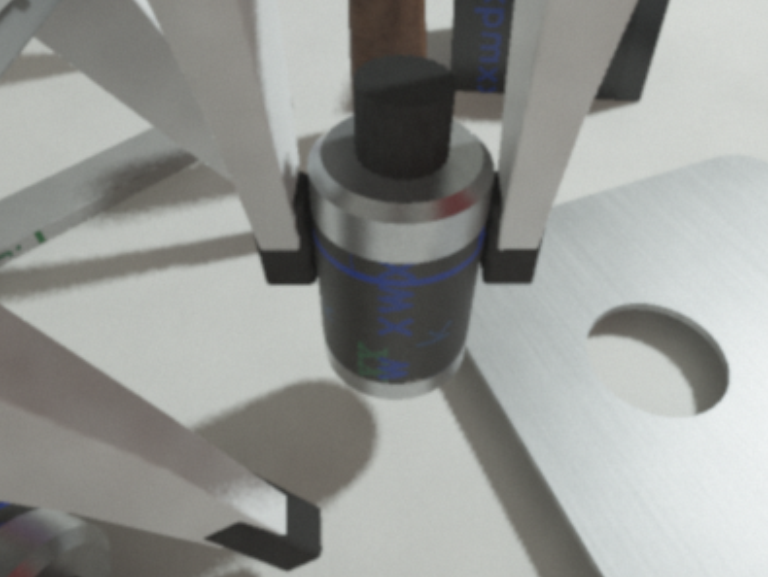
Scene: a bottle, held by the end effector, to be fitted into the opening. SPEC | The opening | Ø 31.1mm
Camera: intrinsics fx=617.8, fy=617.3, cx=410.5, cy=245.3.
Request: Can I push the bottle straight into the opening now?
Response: No. Swing the bottle's tail end 2.3° left, pivoting on its leading end. Shift the bottle 54.2 mm right and 22.9 mm to the far side. Then slide it straight in.
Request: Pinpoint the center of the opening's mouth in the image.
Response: (656, 355)
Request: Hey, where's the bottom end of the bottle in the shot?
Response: (394, 344)
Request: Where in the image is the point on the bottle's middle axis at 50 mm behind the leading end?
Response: (402, 144)
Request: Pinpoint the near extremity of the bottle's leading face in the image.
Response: (373, 393)
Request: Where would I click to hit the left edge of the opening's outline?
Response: (586, 338)
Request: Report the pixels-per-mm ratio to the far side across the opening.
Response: 3.5
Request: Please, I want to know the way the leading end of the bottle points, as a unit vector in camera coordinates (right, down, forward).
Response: [-0.04, 0.71, 0.70]
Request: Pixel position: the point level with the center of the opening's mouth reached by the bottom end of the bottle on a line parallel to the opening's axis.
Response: (395, 374)
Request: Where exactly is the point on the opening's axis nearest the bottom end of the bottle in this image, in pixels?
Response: (671, 325)
